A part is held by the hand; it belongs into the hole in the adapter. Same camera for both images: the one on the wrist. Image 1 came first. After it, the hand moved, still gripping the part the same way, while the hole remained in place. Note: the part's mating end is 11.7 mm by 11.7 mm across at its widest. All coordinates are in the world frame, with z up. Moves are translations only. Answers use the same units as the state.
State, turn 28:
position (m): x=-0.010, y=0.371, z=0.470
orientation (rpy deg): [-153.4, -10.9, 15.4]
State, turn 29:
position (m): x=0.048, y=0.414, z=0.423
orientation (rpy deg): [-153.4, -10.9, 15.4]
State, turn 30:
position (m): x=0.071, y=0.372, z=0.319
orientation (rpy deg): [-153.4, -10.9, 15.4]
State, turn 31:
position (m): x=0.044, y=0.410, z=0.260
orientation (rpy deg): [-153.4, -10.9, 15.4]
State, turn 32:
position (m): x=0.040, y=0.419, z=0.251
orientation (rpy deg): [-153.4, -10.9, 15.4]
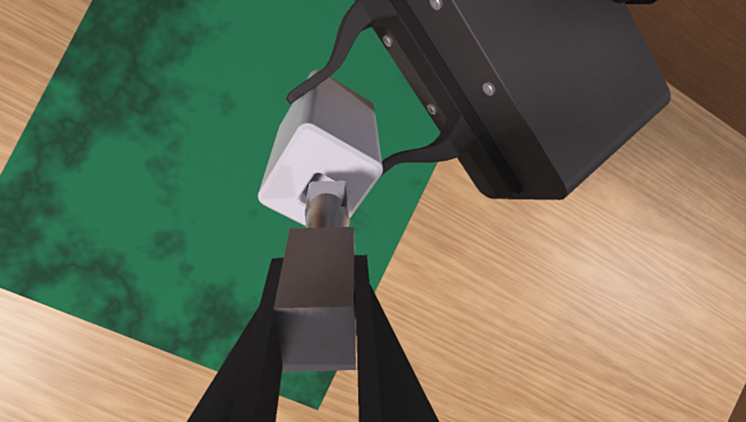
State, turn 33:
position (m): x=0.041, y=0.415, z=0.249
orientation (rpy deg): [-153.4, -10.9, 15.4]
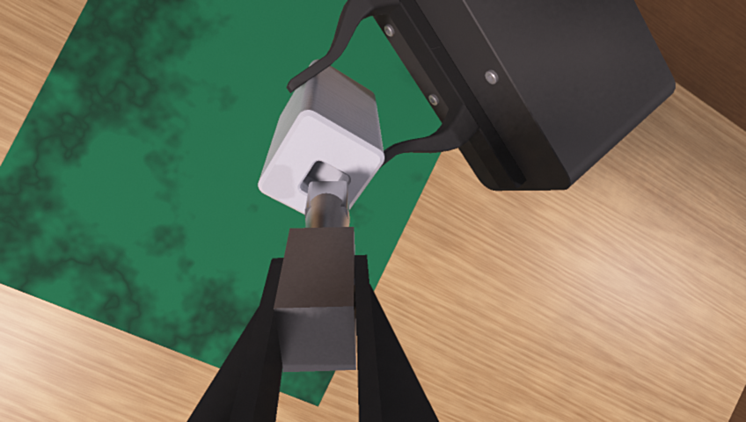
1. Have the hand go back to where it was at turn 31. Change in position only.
x=0.003, y=-0.005, z=0.011
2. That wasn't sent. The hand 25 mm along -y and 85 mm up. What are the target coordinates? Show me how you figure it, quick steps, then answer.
Now at x=0.041, y=0.415, z=0.249
Move by x=0.000, y=-0.025, z=0.085
x: 0.041 + 0.000 = 0.041
y: 0.415 - 0.025 = 0.390
z: 0.249 + 0.085 = 0.334
=> x=0.041, y=0.390, z=0.334
